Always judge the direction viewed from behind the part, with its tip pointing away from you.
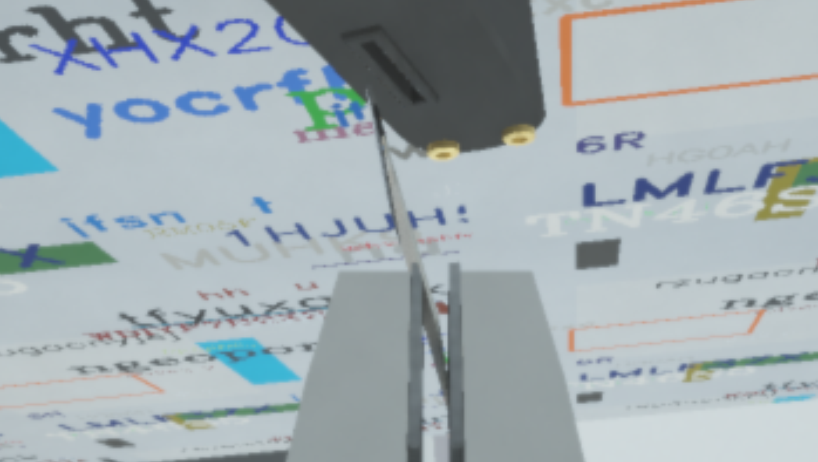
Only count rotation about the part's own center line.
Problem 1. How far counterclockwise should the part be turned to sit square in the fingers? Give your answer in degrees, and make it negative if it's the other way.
-6
